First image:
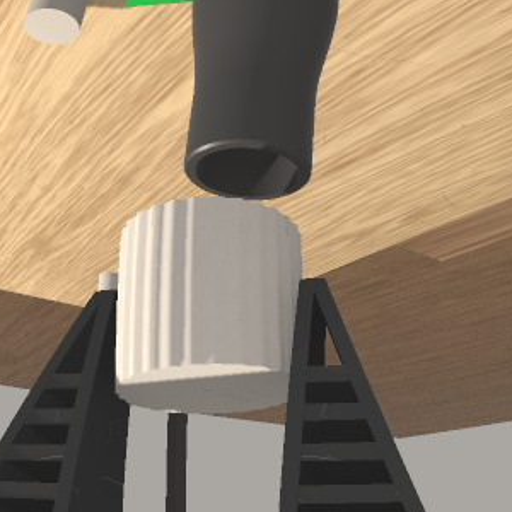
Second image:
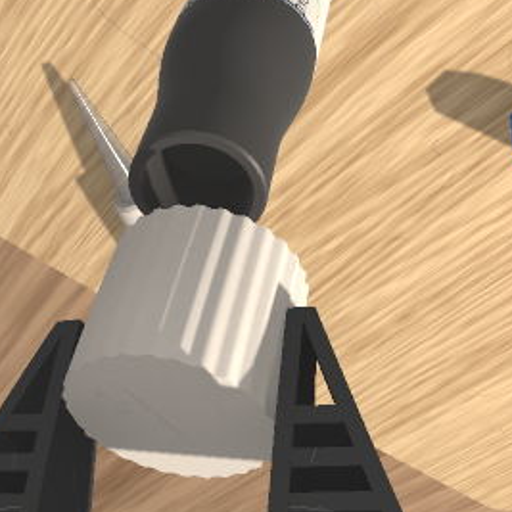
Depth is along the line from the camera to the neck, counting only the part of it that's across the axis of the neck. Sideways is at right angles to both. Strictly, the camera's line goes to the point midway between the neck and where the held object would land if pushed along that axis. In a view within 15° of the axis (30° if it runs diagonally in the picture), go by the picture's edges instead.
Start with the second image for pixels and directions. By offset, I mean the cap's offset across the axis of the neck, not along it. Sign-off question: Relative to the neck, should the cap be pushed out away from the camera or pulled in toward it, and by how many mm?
In toward the camera, 2.4 mm

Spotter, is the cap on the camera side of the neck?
No

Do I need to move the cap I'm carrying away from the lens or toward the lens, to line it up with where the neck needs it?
I need to move it toward the lens.

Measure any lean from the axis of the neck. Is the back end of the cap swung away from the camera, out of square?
Yes

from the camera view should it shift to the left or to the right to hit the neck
to the left

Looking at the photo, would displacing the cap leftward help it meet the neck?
Yes

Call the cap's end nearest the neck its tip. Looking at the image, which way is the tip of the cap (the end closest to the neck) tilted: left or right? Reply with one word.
right
